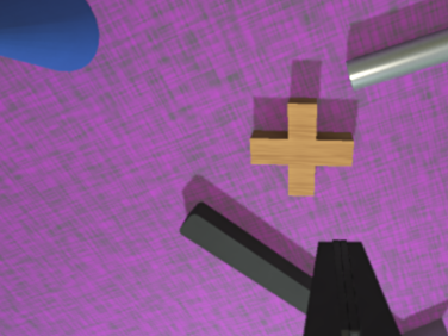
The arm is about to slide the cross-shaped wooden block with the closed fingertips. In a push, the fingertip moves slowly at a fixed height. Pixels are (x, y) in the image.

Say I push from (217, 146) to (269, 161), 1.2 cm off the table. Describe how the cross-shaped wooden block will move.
It slides, and turns counterclockwise by about 10° (seen from above).
